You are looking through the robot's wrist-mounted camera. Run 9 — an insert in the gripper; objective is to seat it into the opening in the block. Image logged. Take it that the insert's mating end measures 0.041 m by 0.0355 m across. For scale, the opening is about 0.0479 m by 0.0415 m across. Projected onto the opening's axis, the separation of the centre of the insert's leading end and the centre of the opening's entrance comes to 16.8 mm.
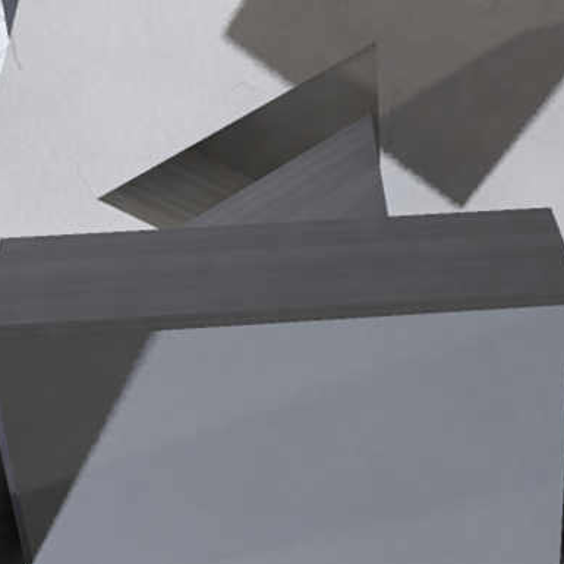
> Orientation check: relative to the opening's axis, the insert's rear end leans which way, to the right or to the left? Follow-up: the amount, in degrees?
right, 7 degrees
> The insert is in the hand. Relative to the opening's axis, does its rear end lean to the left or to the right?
right
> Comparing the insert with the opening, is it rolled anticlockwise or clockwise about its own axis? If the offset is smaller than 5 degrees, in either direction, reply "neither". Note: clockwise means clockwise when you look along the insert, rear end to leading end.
neither
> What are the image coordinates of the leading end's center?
(288, 258)
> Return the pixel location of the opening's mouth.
(286, 199)
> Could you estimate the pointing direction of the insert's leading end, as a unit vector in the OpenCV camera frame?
[-0.12, -0.55, 0.83]
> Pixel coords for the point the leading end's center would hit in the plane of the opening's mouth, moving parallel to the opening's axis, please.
(299, 201)
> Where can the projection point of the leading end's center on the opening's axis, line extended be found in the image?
(274, 255)
